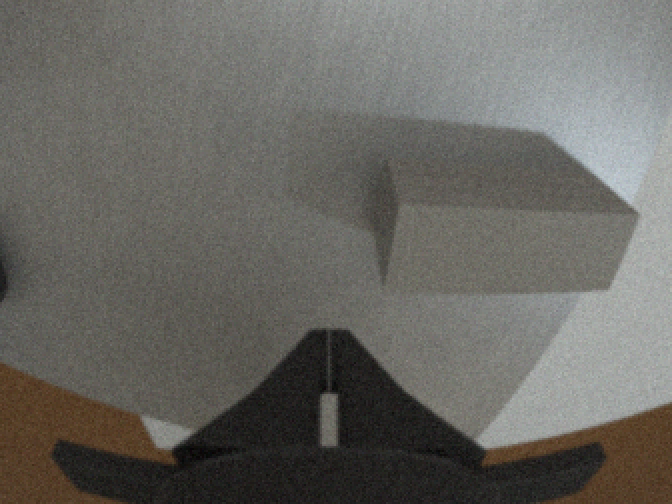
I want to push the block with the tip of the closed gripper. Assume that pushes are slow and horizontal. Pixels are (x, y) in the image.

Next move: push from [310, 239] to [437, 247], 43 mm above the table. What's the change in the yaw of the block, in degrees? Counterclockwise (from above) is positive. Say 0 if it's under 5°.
0
